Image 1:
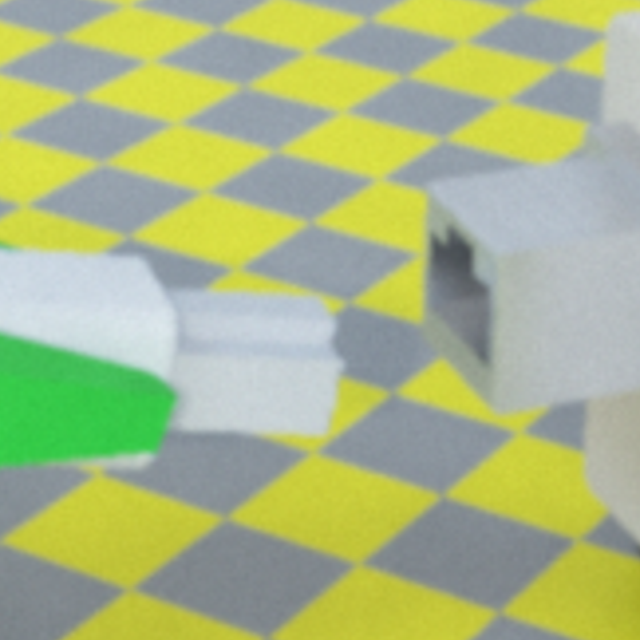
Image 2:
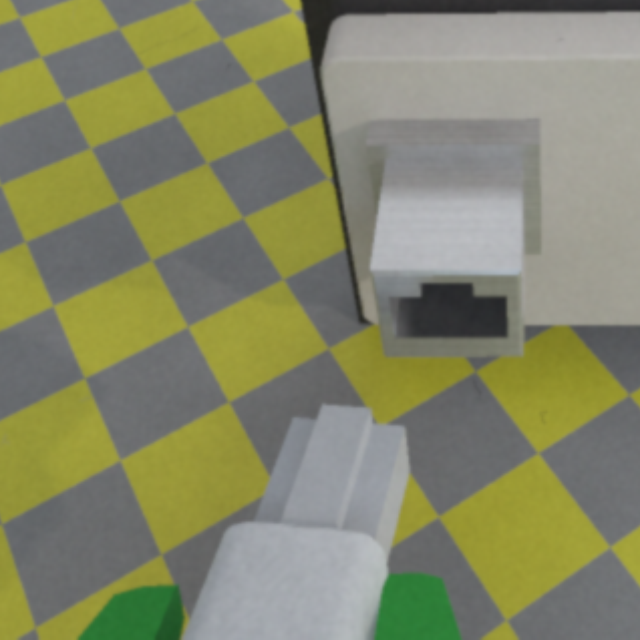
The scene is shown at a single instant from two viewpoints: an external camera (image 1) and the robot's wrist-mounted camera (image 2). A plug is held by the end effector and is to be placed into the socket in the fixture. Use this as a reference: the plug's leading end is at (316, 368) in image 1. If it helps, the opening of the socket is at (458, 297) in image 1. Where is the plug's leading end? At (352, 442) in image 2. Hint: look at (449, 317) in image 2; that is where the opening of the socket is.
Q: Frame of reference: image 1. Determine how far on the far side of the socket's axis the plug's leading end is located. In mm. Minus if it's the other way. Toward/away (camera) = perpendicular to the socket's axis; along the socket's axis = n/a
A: +13.6
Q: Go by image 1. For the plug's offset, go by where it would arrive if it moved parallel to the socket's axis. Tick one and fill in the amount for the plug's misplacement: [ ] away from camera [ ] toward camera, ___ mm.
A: Away from camera, 13.6 mm
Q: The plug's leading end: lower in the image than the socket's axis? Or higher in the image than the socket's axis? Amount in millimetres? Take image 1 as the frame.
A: Lower, 3.8 mm
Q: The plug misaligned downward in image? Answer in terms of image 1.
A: Yes
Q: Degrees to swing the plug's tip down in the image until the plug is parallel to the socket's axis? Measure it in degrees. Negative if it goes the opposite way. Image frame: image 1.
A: -11.8
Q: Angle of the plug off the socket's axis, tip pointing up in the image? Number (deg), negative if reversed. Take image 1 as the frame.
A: -11.8
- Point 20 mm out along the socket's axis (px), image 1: (231, 336)
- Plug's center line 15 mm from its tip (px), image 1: (147, 361)
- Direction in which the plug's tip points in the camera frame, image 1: [0.92, 0.12, 0.38]
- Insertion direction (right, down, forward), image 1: [0.90, -0.08, 0.44]
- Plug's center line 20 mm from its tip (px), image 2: (295, 624)
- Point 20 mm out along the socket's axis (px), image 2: (436, 502)
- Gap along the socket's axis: 8.3 mm
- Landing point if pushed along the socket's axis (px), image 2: (362, 373)
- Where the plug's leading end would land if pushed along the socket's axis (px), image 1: (406, 352)
